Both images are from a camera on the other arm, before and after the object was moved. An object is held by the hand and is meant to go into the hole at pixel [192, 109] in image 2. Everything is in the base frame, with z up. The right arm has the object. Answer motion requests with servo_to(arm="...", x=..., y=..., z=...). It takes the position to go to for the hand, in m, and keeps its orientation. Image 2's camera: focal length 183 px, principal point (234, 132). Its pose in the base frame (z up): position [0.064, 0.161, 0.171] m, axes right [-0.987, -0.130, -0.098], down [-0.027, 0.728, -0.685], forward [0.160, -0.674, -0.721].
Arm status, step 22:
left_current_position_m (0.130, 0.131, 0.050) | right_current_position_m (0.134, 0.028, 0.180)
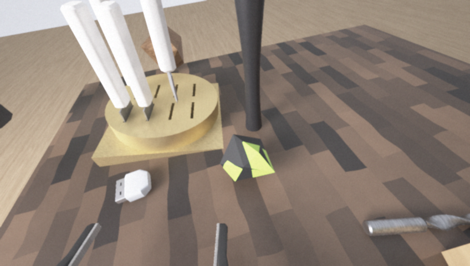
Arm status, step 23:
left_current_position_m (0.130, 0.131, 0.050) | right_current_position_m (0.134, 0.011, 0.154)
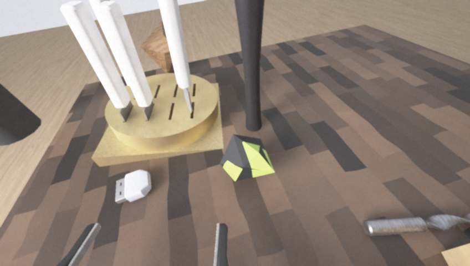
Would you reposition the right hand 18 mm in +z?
servo_to(arm="right", x=0.134, y=0.011, z=0.172)
